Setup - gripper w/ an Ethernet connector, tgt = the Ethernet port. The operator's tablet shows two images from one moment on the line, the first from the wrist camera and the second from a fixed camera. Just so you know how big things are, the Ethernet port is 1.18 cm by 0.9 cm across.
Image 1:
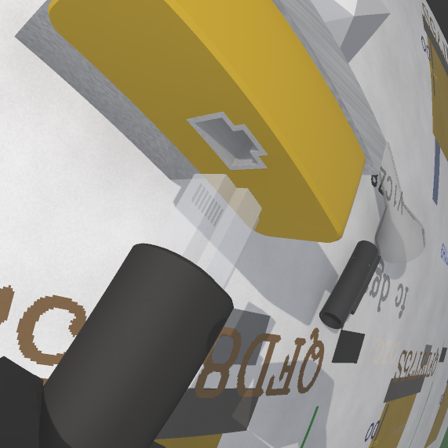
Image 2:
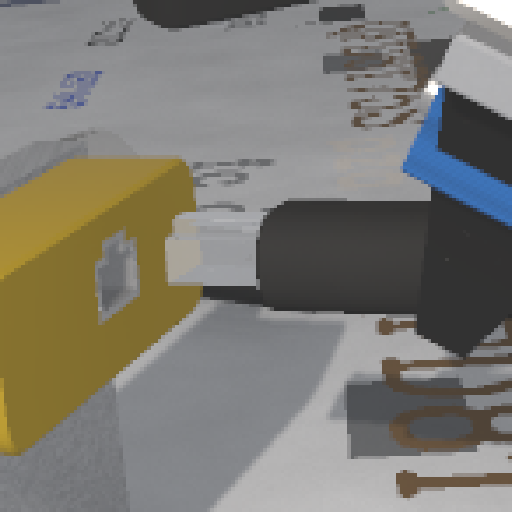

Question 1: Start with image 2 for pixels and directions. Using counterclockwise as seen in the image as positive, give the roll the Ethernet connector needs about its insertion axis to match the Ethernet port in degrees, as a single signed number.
4
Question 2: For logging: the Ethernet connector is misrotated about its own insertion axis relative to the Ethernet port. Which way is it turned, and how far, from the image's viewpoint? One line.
clockwise 4 degrees
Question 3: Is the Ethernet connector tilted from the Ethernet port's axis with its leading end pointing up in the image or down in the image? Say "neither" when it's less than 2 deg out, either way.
neither
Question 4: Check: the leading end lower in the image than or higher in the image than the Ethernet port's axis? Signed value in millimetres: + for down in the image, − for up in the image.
-4.3
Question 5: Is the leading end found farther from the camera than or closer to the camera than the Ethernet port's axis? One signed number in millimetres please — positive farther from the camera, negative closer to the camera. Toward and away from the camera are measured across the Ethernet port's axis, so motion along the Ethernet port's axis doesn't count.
1.2
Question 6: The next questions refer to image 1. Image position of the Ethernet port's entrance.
[227, 143]
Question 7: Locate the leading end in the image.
[228, 195]
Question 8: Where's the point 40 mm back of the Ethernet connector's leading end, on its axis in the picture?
[96, 418]
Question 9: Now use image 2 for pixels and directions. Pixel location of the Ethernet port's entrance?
[117, 279]
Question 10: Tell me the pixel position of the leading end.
[181, 252]
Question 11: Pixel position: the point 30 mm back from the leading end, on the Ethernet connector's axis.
[380, 257]
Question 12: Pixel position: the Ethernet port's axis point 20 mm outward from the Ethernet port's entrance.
[243, 283]
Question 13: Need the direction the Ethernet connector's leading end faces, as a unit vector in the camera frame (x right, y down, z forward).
[-0.87, -0.03, 0.50]
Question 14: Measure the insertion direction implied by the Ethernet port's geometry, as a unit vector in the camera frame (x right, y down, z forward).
[-0.87, -0.03, 0.50]
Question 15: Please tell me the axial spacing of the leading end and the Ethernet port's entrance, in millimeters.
9.6 mm
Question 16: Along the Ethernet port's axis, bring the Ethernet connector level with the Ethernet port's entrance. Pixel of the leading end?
[122, 250]
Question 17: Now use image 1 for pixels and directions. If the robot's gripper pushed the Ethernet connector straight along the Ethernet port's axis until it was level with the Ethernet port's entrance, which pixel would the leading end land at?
[250, 151]
